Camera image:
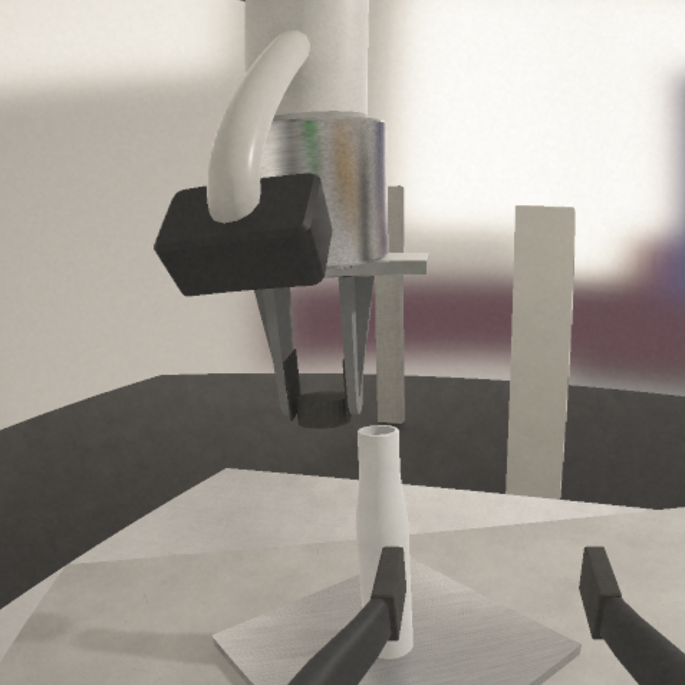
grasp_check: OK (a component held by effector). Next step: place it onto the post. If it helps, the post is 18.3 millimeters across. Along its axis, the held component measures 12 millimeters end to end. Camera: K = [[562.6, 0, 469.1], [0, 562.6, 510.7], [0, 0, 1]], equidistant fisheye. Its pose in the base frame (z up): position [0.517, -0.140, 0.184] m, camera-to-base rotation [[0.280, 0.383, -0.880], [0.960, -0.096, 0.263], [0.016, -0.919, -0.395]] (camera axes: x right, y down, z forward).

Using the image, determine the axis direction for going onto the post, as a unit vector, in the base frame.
[0.00, 0.00, -1.00]
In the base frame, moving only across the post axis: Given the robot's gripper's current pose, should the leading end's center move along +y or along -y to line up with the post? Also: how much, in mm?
+y, 23 mm
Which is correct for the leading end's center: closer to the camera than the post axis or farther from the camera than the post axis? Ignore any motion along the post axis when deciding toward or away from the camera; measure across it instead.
Farther
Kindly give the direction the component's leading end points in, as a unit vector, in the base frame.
[-0.01, -0.01, -1.00]
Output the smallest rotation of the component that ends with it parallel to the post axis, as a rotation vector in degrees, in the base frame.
[0, 0, 0]
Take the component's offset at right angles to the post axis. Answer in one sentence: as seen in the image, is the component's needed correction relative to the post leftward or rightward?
Its needed correction is rightward.
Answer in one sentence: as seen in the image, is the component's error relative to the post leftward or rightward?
Its error is leftward.
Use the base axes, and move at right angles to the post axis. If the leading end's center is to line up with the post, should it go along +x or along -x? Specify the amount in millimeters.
Hard to tell from this view: somewhere between 8 mm +x and 18 mm +x. I'd look again from closer, or from another side.
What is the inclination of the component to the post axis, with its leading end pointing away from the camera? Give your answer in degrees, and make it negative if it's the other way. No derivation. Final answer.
0
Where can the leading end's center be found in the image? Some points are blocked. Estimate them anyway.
[324, 421]
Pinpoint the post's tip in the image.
[378, 430]
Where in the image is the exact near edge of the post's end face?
[379, 435]
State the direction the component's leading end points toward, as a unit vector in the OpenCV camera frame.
[-0.02, 0.92, 0.40]
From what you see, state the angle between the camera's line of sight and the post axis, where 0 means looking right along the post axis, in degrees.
75 degrees
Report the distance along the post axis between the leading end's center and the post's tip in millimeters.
3 mm
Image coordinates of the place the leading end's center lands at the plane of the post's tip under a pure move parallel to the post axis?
[325, 428]
